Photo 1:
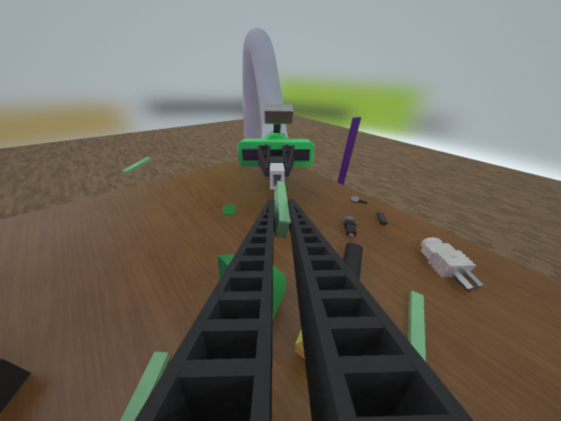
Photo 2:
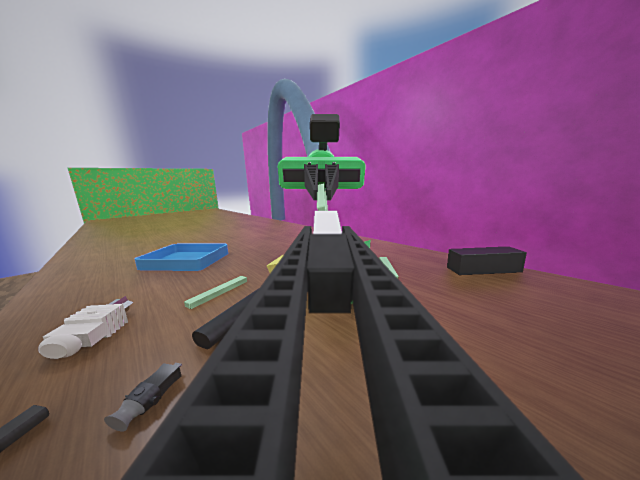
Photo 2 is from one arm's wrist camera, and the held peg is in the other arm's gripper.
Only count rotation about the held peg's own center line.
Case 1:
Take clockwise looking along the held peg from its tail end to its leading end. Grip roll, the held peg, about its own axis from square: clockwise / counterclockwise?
Clockwise
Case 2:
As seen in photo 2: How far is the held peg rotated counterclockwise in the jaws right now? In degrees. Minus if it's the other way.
15
